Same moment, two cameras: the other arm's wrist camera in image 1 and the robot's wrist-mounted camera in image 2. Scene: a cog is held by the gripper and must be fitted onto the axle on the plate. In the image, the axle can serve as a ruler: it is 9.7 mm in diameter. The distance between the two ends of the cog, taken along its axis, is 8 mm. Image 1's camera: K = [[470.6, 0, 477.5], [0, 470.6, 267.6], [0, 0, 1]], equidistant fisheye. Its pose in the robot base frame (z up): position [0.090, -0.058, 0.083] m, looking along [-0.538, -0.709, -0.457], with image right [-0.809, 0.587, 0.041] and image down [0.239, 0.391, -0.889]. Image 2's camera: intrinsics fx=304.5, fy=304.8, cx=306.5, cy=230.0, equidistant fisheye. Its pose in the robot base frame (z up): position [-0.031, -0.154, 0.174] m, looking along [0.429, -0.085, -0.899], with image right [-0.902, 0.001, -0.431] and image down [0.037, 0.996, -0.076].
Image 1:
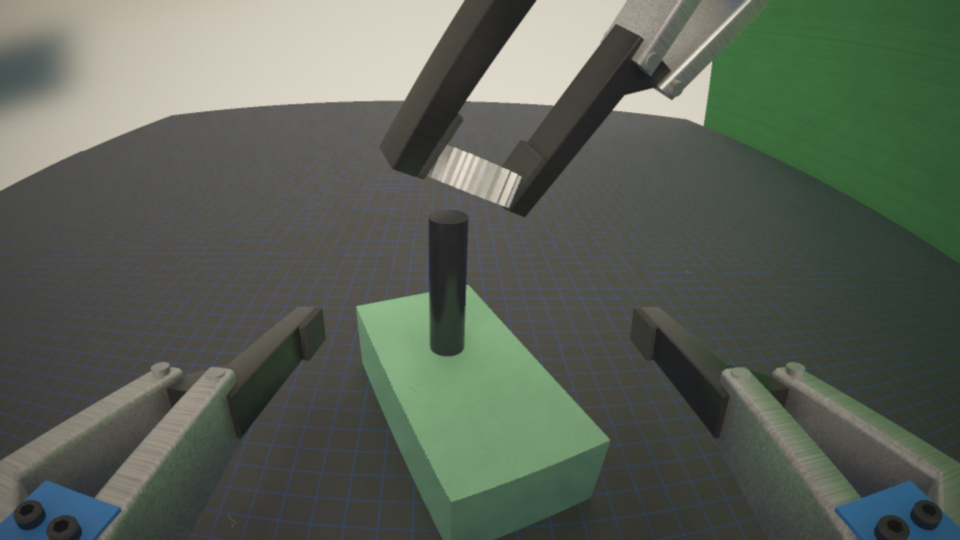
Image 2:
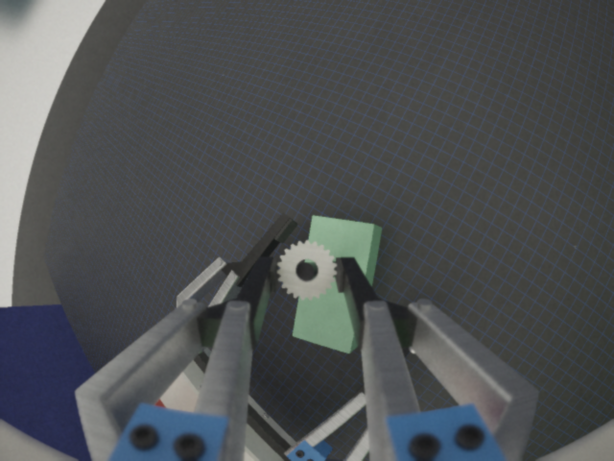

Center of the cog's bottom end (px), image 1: (459, 187)
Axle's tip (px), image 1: (448, 216)
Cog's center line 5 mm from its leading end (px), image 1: (467, 168)
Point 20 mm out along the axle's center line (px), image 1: (450, 134)
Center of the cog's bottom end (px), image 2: (307, 269)
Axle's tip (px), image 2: (305, 272)
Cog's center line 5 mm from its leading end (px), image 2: (307, 270)
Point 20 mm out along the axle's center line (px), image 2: (284, 274)
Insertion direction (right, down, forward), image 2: [0.43, 0.08, 0.90]
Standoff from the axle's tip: 6 mm
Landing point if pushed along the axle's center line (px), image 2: (312, 269)
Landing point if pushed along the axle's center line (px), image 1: (459, 211)
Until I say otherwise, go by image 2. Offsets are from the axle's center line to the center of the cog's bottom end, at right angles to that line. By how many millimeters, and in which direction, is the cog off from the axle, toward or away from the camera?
4 mm toward the camera
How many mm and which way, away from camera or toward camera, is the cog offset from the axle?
4 mm toward the camera.
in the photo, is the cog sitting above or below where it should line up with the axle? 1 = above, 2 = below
1
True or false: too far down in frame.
False
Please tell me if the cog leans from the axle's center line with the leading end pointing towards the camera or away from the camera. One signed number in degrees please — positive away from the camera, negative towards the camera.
+25
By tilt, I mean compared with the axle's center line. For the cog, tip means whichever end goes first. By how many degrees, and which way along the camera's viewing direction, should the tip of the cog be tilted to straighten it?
25° toward the camera
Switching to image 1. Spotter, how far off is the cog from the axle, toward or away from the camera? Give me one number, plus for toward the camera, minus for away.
-3 mm
